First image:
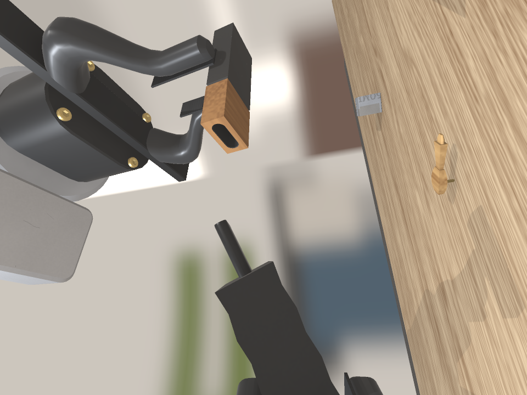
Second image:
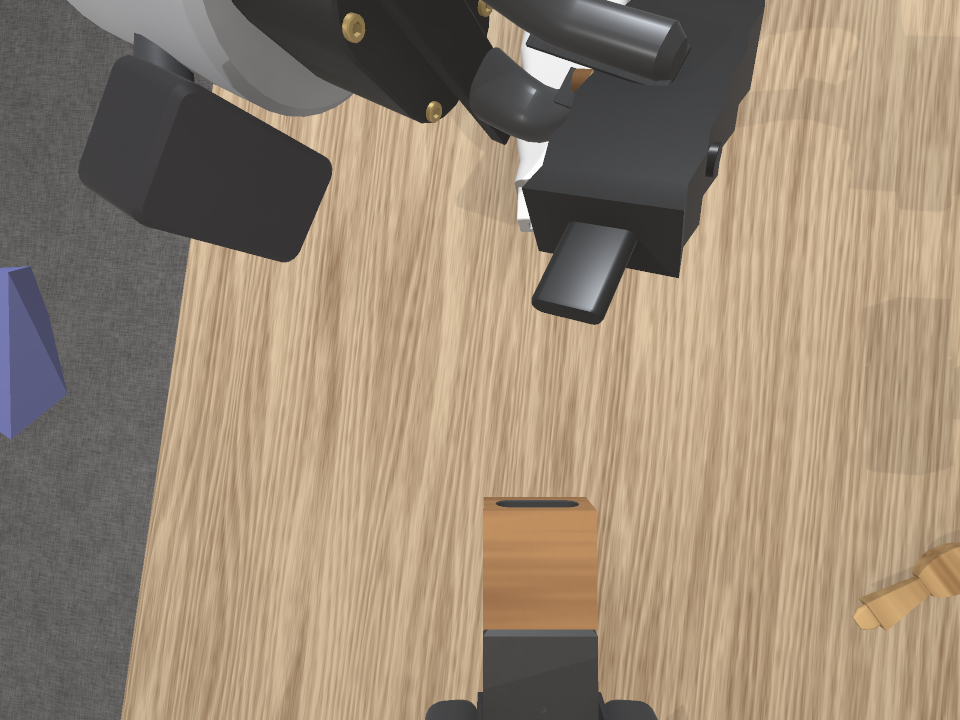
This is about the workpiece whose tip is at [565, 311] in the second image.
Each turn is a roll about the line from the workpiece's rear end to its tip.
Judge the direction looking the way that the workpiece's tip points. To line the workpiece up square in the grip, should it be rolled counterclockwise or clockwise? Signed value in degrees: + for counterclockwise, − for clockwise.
+4
